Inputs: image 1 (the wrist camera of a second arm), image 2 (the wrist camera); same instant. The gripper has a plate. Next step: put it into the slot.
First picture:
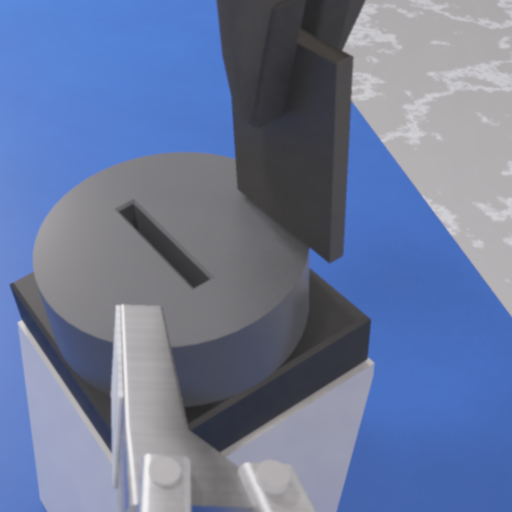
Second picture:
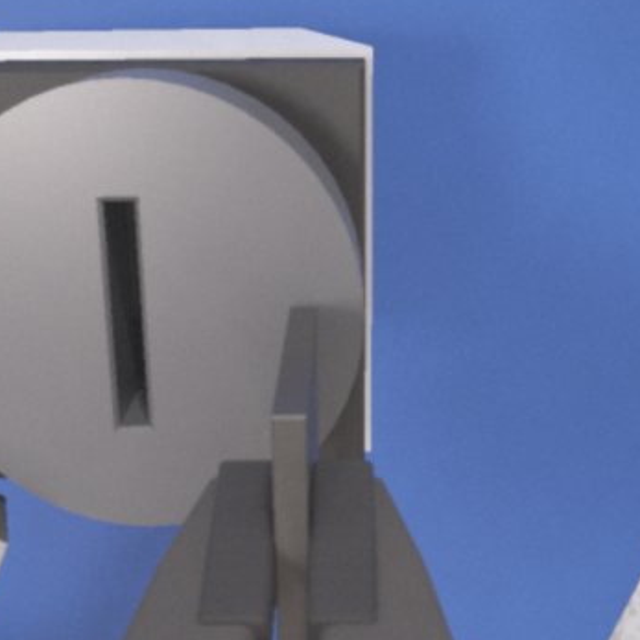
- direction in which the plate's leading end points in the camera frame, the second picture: [0.01, -0.39, 0.92]
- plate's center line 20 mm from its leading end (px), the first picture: (286, 149)
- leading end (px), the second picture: (305, 415)
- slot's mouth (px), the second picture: (126, 318)
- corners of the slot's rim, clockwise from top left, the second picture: (101, 202), (133, 202), (149, 427), (118, 428)
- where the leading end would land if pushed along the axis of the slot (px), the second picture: (305, 412)
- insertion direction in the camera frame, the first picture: [0.18, 0.74, 0.65]
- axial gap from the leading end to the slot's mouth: 1.3 mm
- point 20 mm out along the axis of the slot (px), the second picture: (100, 357)
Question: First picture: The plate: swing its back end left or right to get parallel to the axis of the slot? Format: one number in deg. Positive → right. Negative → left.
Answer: 0.0
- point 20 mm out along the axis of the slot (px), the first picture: (150, 173)
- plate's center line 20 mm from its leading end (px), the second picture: (300, 464)
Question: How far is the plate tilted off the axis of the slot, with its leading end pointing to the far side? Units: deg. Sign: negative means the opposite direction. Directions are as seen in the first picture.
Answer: 0.0
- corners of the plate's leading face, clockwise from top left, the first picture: (237, 189), (250, 183), (343, 256), (329, 264)
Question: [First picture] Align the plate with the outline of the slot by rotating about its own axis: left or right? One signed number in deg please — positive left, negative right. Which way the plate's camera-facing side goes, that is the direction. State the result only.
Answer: 0.0
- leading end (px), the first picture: (287, 221)
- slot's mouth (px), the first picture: (161, 241)
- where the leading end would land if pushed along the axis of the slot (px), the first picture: (287, 225)
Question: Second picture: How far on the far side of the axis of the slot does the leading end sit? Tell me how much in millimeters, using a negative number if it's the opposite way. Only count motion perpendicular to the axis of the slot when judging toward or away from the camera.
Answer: 4.2
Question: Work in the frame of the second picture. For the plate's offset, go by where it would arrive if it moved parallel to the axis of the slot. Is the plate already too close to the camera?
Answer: No
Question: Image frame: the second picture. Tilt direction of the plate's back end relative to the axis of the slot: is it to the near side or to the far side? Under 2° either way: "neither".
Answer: neither
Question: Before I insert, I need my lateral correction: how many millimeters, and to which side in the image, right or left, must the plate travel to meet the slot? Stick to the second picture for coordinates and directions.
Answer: 27.7 mm, left
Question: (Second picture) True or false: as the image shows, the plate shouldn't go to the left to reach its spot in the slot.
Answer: False
